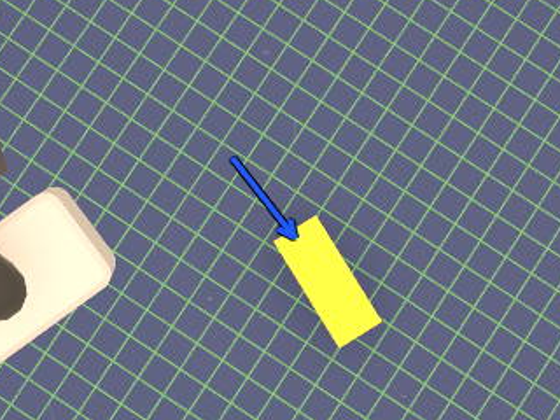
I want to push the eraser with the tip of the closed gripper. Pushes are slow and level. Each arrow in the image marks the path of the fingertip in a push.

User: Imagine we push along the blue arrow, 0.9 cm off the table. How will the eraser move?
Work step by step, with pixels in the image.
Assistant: The push goes from [233, 159] to [293, 236].
In the image, it goes mostly down.
The center of mass is at [327, 281].
The push's line passes through the center of mass.
Pushing down, through the center of mass, slides it with almost no turn.
Answer: It slides along with almost no turn.
